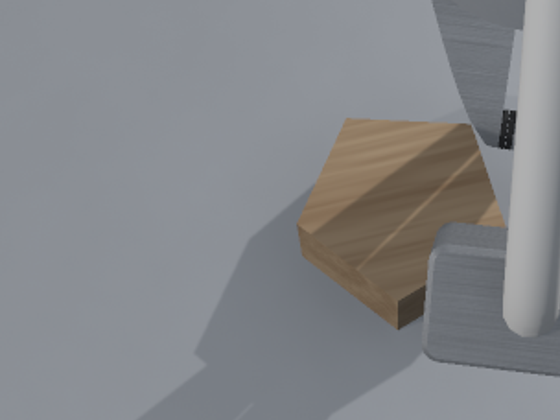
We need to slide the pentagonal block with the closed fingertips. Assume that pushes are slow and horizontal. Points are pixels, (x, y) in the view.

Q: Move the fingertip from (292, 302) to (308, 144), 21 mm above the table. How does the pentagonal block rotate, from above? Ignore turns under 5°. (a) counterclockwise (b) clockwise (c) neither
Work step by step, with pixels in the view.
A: In the view, it goes mostly up.
The center of mass is at (403, 215). Projected to the push's height, it's at (403, 206).
The push's line passes left of the center of mass.
Pushing up, left of the center of mass, turns it clockwise.
Answer: b
